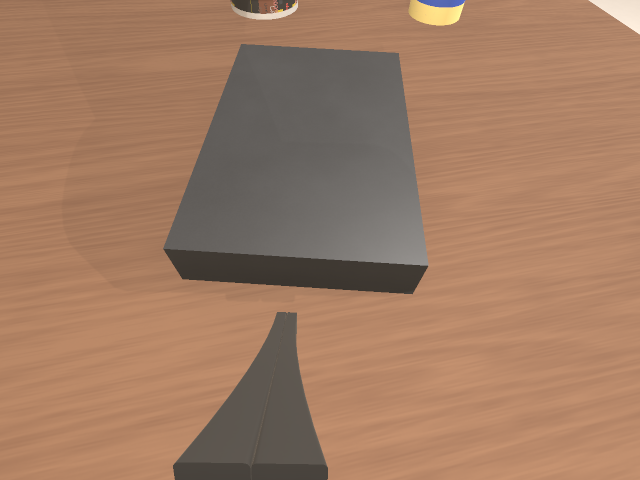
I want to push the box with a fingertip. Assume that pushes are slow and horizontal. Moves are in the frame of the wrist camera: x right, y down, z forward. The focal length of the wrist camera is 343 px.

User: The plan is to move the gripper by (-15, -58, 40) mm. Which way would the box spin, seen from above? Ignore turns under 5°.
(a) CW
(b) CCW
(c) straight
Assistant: a
